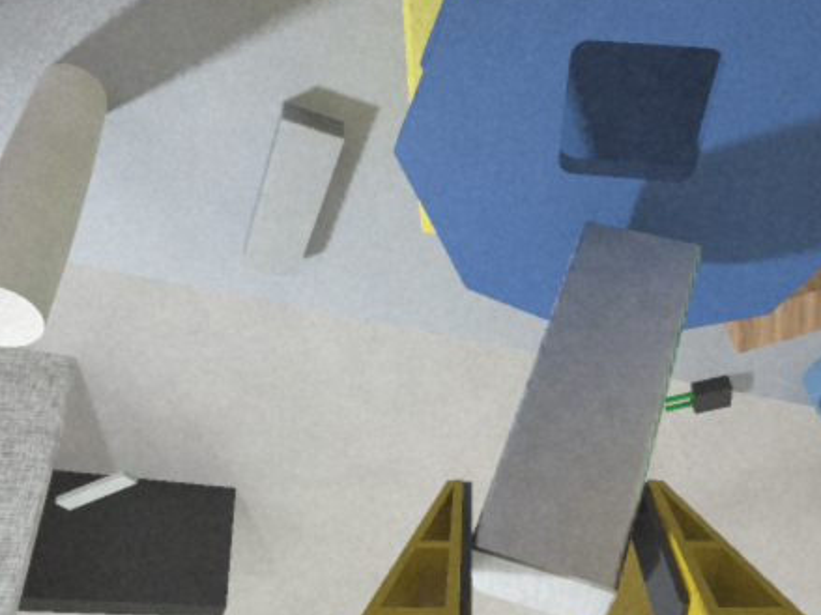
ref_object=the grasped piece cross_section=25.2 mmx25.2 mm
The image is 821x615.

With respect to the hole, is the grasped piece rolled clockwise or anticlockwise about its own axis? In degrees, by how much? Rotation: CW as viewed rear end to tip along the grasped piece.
anticlockwise, 1°
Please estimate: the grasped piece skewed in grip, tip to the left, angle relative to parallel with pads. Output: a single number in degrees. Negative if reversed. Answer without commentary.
-18
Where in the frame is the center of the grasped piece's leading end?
(634, 271)
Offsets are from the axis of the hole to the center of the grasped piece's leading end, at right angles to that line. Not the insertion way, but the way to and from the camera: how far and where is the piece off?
29 mm too far from the camera
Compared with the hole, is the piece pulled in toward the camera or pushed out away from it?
Pushed out
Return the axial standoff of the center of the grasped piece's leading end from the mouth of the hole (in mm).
12 mm
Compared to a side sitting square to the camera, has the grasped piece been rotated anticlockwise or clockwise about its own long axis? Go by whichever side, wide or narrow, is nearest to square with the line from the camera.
anticlockwise
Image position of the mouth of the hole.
(636, 116)
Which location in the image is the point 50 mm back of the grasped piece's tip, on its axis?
(575, 467)
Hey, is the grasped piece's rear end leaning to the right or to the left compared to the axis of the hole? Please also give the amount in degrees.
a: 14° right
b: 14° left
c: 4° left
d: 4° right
b
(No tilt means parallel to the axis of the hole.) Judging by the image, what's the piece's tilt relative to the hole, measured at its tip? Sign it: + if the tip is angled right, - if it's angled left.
14°
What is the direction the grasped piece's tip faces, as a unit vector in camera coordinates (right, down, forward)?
[0.32, -0.84, 0.44]
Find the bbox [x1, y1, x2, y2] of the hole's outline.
[556, 38, 729, 183]
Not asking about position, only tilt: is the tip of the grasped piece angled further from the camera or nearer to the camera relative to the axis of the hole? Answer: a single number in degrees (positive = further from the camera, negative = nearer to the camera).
-6
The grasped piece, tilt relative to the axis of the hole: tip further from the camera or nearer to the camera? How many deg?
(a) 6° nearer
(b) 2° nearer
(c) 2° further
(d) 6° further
a
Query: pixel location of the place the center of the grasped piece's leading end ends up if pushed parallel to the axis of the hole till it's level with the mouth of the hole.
(633, 234)
